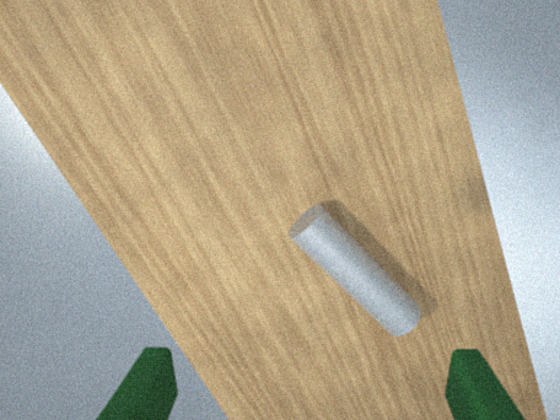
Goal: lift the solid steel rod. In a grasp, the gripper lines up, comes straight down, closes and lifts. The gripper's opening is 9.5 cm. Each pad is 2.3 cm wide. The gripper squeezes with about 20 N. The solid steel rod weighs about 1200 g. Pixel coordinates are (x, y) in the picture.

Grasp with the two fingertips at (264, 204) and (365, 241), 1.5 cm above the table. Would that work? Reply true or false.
false
